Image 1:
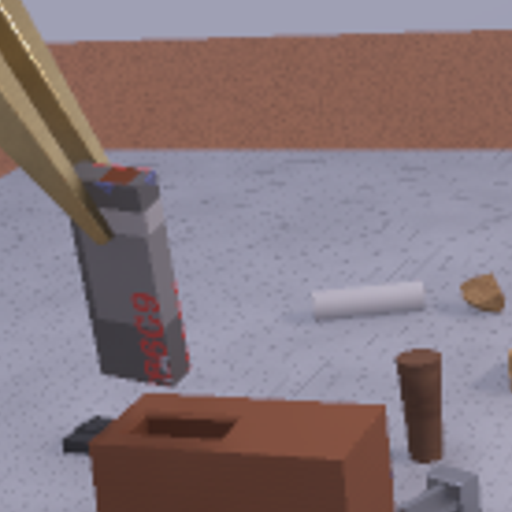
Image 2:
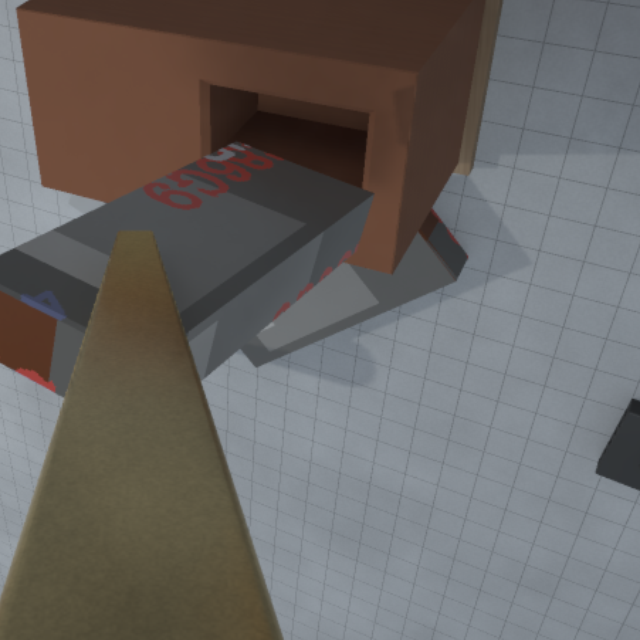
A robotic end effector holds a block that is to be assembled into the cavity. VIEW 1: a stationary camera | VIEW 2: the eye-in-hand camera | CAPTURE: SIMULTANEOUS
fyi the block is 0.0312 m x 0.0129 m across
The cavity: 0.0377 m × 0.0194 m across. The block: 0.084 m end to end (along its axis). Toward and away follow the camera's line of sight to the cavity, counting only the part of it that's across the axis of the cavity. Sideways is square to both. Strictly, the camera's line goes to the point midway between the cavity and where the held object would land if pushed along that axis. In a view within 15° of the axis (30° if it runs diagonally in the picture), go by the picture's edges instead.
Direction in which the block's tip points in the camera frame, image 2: [0.54, -0.37, 0.76]
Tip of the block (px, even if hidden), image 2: [297, 194]
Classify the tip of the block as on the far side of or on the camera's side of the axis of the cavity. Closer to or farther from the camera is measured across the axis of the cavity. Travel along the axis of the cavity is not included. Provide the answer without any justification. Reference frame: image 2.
Camera's side
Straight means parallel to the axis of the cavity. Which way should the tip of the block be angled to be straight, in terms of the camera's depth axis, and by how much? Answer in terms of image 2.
Toward the camera, 10°
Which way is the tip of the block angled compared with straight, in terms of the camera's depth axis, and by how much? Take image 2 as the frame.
Away from the camera, 10°
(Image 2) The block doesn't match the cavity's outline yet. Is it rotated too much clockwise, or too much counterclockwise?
It's rotated too much clockwise.
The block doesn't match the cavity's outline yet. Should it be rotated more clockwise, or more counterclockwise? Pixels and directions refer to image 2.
It should be rotated more counterclockwise.
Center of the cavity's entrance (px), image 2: [282, 141]
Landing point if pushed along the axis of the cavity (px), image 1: [152, 422]
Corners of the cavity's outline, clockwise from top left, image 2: [206, 87], [366, 116], [359, 195], [207, 162]
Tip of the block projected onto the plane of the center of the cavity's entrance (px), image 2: [331, 150]
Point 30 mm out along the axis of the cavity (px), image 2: [224, 206]
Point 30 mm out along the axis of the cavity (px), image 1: [172, 348]
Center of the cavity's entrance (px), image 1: [181, 424]
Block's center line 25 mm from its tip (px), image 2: [241, 229]
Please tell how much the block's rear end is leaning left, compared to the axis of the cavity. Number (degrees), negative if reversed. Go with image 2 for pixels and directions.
10
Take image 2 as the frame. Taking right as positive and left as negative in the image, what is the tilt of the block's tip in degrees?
10°
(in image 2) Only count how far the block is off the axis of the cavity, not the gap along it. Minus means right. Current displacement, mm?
-9.9 mm
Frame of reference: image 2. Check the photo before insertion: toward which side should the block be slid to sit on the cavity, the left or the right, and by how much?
The left, 9.9 mm
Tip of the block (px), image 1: [146, 372]
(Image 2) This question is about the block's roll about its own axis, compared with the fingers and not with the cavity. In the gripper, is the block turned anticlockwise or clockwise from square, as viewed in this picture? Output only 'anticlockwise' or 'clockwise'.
clockwise
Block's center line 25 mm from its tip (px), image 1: [135, 316]
